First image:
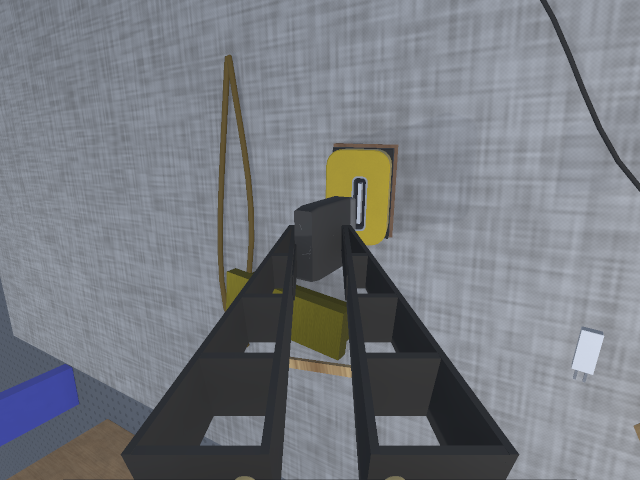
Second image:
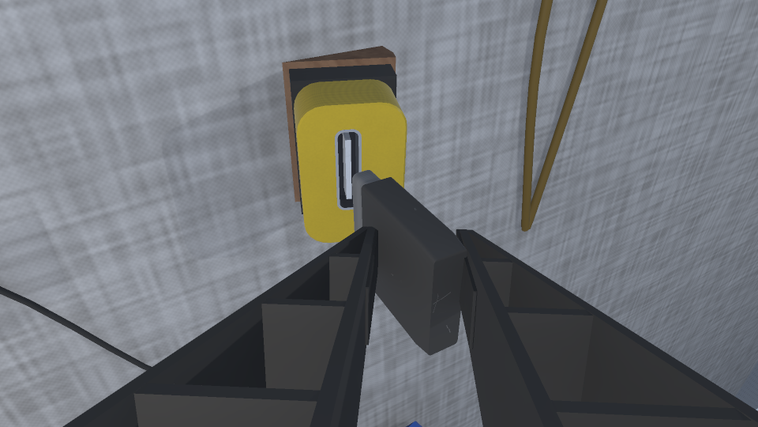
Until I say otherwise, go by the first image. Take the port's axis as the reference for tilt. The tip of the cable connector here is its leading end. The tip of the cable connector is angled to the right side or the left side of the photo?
It is angled to the right side.

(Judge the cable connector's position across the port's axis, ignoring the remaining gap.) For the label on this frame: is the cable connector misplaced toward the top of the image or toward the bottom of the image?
Bottom
